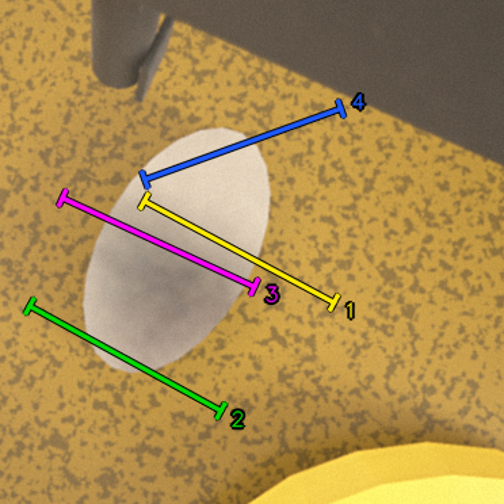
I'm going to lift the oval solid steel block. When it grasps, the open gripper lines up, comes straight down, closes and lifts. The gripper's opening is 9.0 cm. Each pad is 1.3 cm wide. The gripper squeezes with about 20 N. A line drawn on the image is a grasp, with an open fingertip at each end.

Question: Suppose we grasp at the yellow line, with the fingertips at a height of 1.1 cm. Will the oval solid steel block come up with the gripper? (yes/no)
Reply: no
